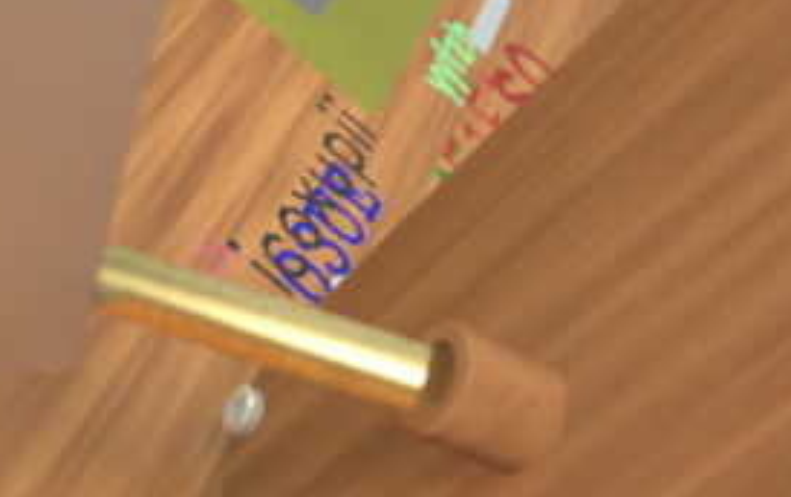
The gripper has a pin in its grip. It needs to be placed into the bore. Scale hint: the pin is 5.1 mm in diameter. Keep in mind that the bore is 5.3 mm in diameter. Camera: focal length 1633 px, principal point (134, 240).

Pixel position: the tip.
(420, 381)

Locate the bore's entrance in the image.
(430, 375)

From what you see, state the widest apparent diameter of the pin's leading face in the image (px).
73

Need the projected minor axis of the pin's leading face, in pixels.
1

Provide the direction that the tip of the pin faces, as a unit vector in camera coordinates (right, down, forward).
[0.94, 0.30, -0.17]

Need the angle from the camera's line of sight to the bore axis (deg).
56

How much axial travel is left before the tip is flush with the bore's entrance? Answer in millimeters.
1.6 mm

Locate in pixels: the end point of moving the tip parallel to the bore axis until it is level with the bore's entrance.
(437, 388)

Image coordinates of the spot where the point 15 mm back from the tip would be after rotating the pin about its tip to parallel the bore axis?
(246, 302)

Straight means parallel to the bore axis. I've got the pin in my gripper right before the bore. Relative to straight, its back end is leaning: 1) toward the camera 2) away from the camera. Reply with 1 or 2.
2

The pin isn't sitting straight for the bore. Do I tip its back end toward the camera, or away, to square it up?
Toward

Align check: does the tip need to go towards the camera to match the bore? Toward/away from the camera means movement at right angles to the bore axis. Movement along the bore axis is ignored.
no

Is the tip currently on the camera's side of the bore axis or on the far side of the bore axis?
camera's side

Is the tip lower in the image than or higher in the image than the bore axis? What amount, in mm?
0.6 mm lower

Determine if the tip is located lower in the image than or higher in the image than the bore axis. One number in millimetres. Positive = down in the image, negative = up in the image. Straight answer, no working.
+0.6
